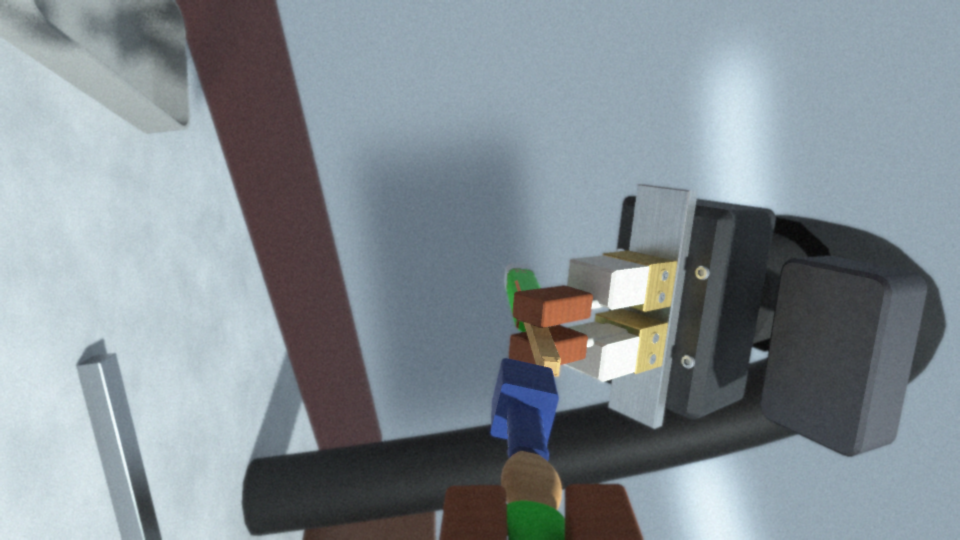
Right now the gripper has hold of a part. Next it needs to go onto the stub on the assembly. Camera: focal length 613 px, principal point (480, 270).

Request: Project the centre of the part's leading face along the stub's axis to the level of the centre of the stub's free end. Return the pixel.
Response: (515, 357)

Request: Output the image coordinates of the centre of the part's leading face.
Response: (521, 386)

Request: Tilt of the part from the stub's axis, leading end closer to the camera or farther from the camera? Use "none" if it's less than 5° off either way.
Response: none

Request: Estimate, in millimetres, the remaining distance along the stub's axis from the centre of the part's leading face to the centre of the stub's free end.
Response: 19.5 mm

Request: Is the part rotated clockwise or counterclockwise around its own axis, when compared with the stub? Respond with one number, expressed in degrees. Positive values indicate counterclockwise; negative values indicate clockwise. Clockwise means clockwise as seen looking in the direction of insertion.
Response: -8

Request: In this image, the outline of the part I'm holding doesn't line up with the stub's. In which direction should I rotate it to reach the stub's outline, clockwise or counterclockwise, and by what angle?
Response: Counterclockwise, 8°.

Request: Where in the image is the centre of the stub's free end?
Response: (550, 367)

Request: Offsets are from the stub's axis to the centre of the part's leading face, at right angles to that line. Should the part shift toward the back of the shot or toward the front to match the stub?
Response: Toward the back

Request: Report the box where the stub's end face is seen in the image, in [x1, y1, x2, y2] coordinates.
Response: [540, 359, 559, 376]

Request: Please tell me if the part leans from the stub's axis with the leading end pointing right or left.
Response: Right

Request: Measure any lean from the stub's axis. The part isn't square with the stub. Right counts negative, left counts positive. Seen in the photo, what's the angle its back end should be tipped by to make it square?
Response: -2°

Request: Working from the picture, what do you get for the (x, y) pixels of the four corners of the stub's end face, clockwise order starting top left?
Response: (542, 359), (559, 360), (557, 376), (540, 375)

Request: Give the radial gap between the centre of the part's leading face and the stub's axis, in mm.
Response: 9.7 mm
